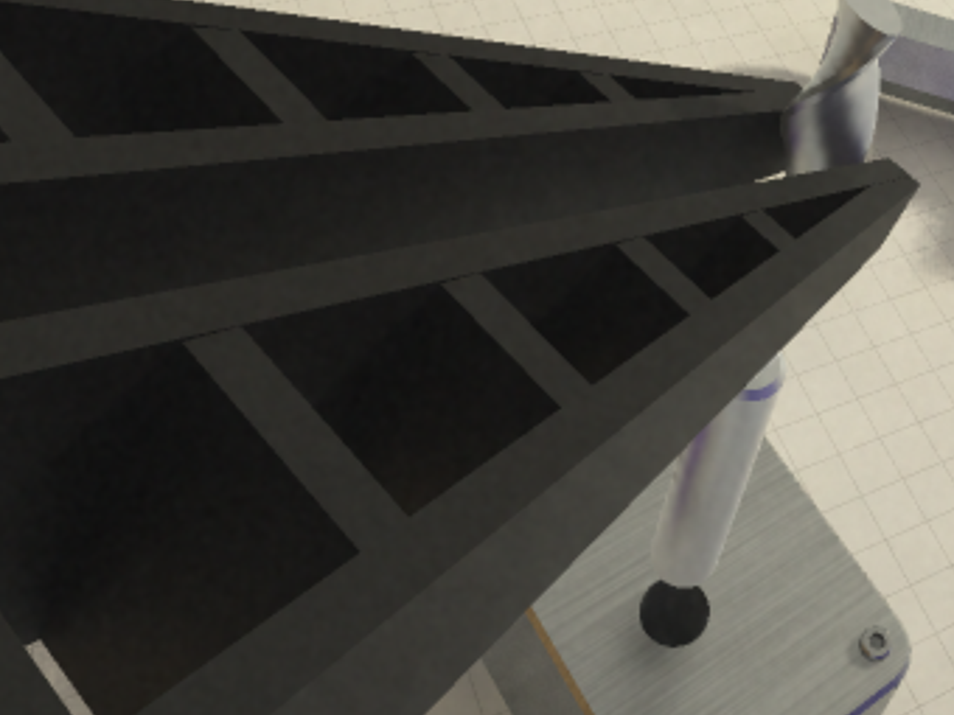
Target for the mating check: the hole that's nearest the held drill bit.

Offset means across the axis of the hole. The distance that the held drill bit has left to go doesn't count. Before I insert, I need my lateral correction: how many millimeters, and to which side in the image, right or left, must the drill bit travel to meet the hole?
1 mm, right
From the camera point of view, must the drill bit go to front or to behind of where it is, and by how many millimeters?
To front, 2 mm
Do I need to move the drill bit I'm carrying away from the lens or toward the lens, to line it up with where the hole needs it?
I need to move it toward the lens.
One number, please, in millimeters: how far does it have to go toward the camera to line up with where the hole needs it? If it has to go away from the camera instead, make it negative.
+2 mm
